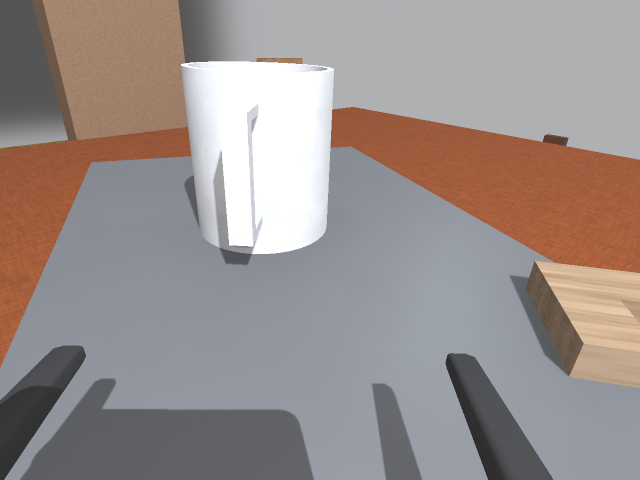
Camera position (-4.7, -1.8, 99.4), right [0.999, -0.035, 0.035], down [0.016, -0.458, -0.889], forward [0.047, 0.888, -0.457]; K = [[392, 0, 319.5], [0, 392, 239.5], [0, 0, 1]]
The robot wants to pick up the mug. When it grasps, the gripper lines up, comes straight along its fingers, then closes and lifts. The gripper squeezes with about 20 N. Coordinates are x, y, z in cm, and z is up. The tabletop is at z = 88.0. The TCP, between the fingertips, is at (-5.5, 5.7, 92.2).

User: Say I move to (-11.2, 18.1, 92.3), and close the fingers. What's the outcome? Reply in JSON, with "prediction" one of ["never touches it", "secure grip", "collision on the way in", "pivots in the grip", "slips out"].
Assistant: {"prediction": "secure grip"}

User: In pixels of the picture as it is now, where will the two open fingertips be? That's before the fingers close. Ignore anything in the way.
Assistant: (90, 181) and (265, 187)

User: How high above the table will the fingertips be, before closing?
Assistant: 4.3 cm

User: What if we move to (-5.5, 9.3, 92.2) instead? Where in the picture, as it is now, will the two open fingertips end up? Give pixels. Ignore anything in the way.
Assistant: (138, 275) and (412, 282)

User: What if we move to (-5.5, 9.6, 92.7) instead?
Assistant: (140, 258) and (413, 265)

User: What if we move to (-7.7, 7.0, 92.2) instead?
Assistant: (27, 318) and (356, 325)

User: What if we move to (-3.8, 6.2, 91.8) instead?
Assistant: (161, 351) and (499, 358)

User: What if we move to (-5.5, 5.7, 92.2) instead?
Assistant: (83, 352) and (445, 359)

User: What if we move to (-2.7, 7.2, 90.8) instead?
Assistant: (215, 353) and (512, 359)
